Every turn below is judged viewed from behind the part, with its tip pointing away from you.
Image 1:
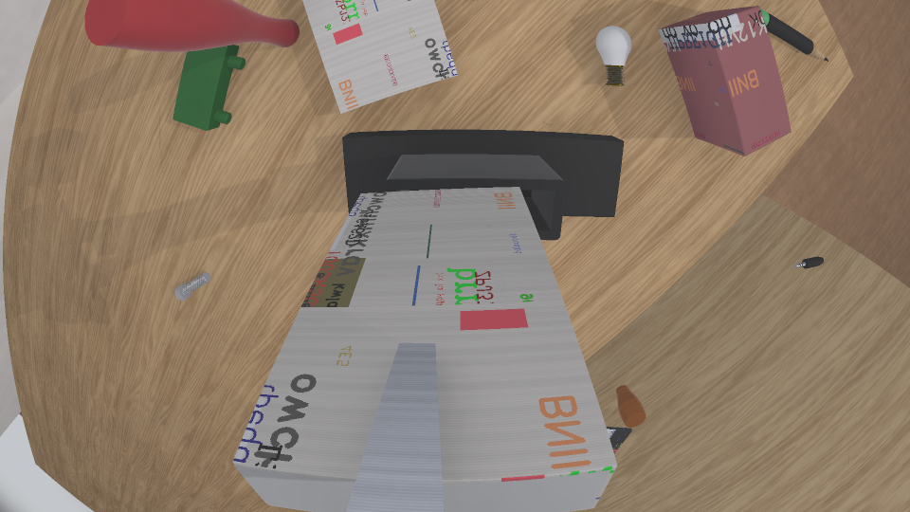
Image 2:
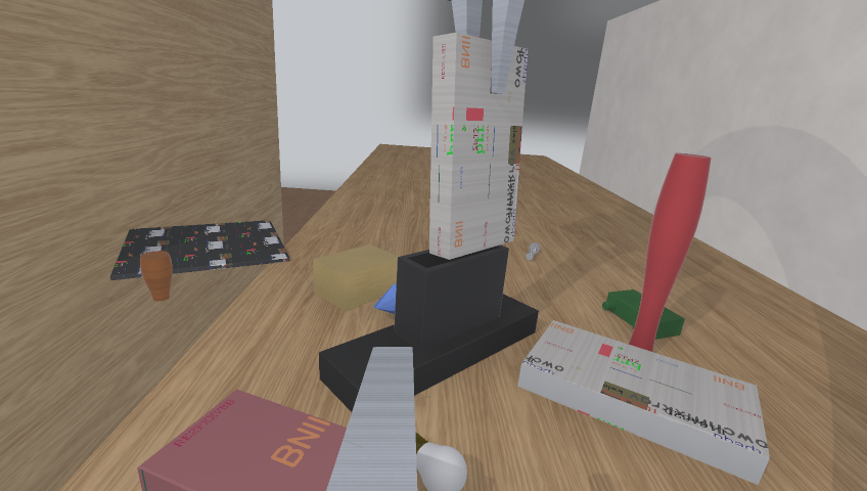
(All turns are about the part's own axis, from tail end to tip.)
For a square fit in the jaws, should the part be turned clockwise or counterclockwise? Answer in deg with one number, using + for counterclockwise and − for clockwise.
-2
